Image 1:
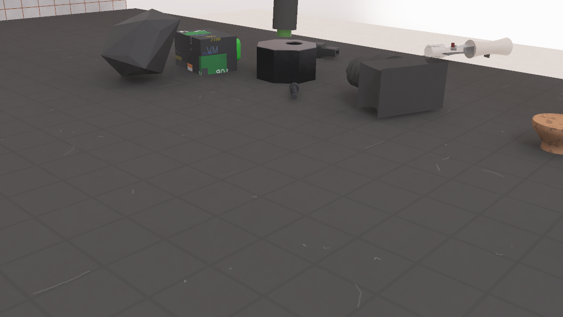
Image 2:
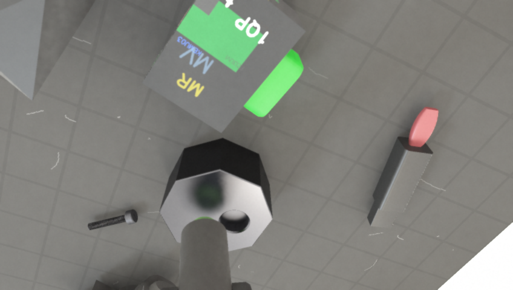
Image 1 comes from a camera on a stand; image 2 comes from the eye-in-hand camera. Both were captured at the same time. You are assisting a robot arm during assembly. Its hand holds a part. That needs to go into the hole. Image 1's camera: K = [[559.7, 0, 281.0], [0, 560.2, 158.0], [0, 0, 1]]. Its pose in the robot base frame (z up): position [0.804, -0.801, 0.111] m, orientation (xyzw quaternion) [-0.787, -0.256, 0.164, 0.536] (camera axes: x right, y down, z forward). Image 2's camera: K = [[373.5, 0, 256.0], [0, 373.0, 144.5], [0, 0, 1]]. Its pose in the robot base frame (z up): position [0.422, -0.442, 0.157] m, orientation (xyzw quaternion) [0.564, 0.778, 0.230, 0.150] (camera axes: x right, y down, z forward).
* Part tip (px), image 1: (284, 36)
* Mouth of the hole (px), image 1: (294, 43)
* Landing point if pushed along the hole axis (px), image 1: (283, 45)
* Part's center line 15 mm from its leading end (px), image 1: (285, 17)
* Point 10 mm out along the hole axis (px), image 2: (233, 237)
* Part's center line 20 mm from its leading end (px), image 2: (204, 261)
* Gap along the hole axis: 7.4 mm
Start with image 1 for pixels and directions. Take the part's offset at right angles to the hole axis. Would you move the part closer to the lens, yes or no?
No
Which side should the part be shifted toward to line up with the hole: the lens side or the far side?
the far side
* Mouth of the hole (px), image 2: (234, 222)
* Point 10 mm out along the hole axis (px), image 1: (294, 31)
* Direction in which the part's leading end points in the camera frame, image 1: [-0.05, 0.96, 0.28]
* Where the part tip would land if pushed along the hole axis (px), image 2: (205, 214)
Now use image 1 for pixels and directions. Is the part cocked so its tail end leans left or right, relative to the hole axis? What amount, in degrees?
1.9° right
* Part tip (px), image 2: (204, 226)
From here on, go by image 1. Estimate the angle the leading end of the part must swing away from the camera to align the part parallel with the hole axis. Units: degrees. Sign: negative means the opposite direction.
5.7
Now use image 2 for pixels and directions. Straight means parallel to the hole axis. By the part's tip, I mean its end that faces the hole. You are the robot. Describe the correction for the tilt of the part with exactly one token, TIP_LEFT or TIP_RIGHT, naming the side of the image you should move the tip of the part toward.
TIP_RIGHT
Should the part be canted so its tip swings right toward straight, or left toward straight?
Right
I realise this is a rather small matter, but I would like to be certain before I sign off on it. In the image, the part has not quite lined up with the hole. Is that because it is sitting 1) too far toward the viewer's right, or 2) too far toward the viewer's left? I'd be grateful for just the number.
2
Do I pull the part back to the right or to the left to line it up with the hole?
right
